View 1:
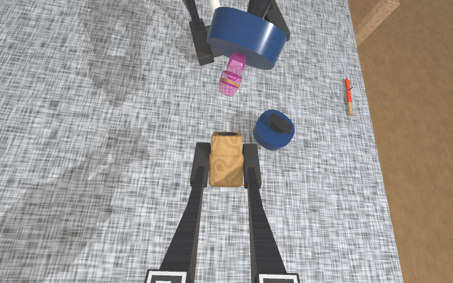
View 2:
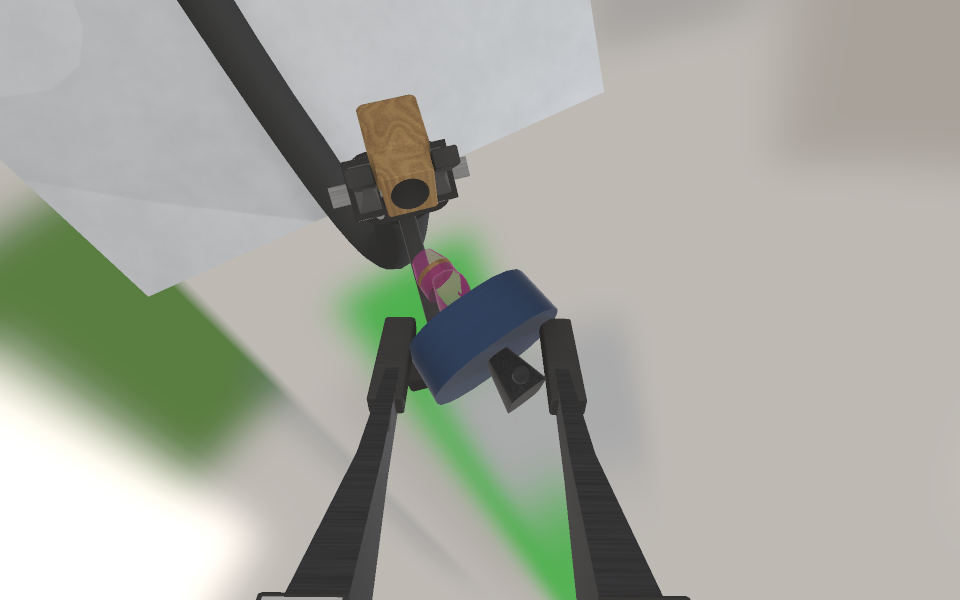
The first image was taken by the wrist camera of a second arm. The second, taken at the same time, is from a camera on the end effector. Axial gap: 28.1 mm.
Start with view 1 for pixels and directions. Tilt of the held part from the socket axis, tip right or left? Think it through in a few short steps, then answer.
Tip at (225, 94)
50 mm back along its center line: (251, 24)
If it were straight, that would be at (227, 19)
The difference has a component of 24.4 px right
At about 1.47 px/mm, that's 24.4 / 1.47 = 16.6 mm
Its rear end leans asin(16.6 / 50) = 19° that way, so its tip points left
Final answer: Left
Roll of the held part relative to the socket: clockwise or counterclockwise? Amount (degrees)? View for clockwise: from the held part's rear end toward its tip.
Counterclockwise, 1°
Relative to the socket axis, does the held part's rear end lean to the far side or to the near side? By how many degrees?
0°
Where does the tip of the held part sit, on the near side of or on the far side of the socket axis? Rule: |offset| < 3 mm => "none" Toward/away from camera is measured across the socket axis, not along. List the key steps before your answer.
View 1: tip at (225, 94), socket at (227, 133)
View 2: tip at (423, 258), socket at (410, 194)
Let g be the gap along the axis, d the offset away from view 1's camera, and s the offset to the right in view 1
s ≈ -2.0 mm
In view 1 it looks 27.9 mm out along the axis: 0.99 g + 0.12 d = 27.9
In view 2 it looks 23.7 mm out along the axis: 0.84 g - 0.54 d + 0.02 s = 23.7
Solving: g = 28.2 mm, d = -0.1 mm
Final answer: none
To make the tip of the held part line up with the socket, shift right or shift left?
Right
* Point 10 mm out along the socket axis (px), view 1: (227, 120)
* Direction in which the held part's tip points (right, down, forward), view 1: [-0.36, 0.92, 0.14]
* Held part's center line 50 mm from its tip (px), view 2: (502, 365)
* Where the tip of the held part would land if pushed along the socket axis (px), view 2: (405, 196)
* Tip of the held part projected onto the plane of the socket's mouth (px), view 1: (224, 133)
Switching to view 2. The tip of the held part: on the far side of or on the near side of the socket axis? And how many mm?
Far side, 0.1 mm
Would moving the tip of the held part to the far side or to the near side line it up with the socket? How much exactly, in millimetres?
Near side, 0.1 mm
